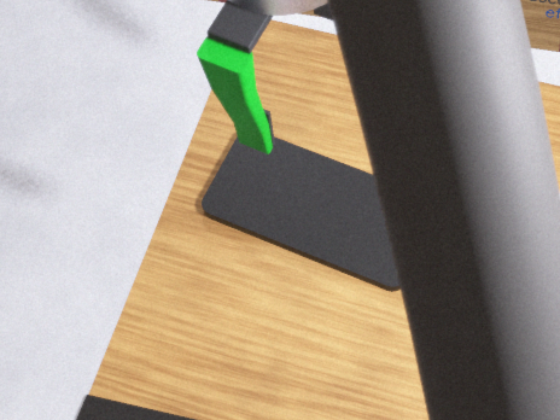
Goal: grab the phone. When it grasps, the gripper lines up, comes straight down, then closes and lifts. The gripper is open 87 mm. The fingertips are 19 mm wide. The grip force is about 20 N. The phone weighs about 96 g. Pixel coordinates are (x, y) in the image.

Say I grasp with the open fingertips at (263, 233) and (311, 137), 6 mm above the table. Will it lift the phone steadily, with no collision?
No.
